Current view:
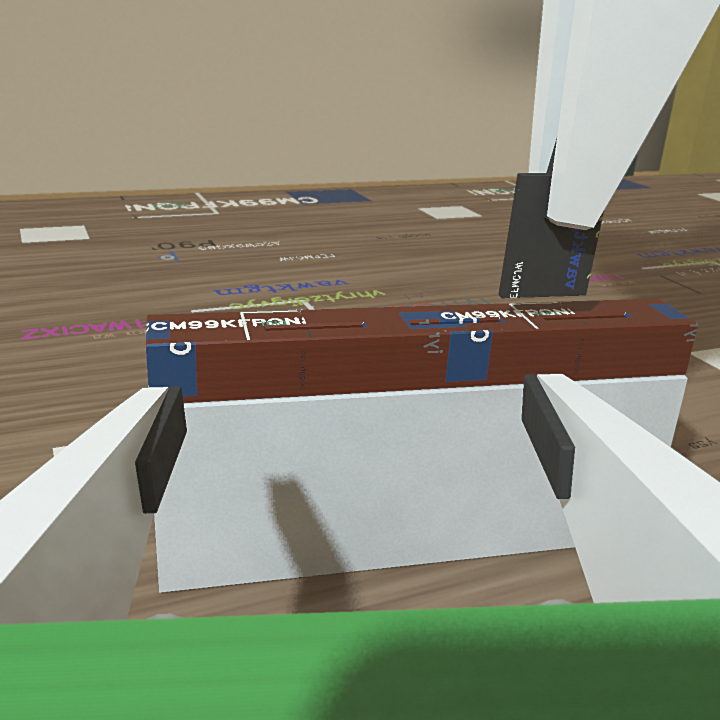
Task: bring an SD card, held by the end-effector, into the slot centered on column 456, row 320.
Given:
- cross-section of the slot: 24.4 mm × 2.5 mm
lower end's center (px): [542, 295]
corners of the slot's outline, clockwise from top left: [410, 320], [498, 317], [502, 321], [413, 324]
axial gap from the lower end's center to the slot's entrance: 7 mm
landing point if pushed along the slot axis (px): [538, 319]
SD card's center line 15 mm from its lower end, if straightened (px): [551, 239]
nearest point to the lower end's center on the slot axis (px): [459, 296]
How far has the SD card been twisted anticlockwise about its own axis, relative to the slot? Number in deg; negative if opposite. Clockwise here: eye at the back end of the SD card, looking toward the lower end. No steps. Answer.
0
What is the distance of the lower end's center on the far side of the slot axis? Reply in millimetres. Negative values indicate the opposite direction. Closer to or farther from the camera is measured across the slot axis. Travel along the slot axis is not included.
9
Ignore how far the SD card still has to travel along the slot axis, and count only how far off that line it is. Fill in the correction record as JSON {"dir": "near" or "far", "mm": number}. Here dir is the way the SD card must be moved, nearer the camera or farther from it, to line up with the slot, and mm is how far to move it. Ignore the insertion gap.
{"dir": "near", "mm": 9}
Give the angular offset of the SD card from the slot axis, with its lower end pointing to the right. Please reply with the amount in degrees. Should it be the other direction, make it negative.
-1
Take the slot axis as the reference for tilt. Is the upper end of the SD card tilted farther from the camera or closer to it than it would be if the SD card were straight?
closer
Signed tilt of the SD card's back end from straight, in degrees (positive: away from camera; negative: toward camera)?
-3°
